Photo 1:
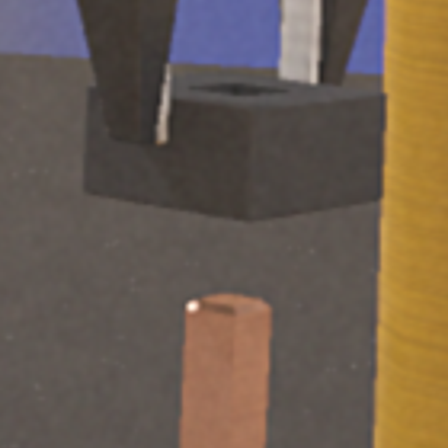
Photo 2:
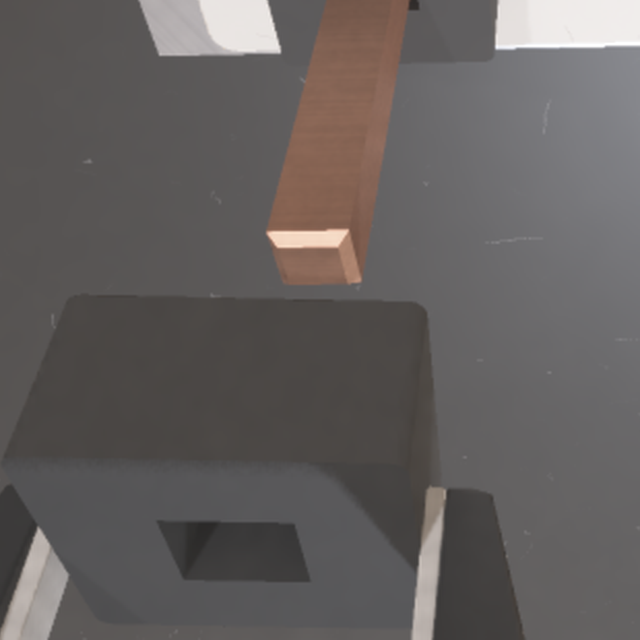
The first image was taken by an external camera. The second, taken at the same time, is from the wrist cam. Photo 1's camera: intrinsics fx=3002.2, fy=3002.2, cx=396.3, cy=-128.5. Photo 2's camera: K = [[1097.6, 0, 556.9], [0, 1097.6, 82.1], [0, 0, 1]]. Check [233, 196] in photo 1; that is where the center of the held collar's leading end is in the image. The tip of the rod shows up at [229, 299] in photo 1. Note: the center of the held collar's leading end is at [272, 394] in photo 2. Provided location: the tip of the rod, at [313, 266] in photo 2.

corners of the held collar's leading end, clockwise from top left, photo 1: [77, 192], [220, 172], [387, 200], [248, 223]
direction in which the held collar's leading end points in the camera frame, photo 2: [0.00, -0.67, 0.74]
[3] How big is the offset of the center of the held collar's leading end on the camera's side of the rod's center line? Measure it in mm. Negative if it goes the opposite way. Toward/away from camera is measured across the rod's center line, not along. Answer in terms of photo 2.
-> -1.6
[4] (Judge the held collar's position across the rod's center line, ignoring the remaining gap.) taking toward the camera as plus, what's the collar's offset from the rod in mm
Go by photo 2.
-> -1.6 mm
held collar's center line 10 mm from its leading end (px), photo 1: [237, 118]
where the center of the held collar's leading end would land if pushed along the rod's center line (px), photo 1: [229, 296]
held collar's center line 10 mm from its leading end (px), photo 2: [247, 506]
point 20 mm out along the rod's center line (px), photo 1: [236, 142]
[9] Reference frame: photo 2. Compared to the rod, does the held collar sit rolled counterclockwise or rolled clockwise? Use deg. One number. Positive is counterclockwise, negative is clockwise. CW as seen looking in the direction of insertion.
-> -4
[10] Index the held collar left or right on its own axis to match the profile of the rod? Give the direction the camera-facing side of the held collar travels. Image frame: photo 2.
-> left
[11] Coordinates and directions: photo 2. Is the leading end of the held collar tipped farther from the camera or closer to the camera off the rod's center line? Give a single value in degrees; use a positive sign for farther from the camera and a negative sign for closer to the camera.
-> 0
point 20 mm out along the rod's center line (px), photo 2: [271, 465]
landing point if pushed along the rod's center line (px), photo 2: [298, 274]
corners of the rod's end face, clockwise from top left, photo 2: [277, 247], [337, 246], [347, 283], [289, 284]
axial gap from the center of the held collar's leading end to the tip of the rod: 12.9 mm
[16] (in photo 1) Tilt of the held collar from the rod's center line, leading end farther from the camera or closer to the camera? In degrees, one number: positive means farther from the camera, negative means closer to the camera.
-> 0
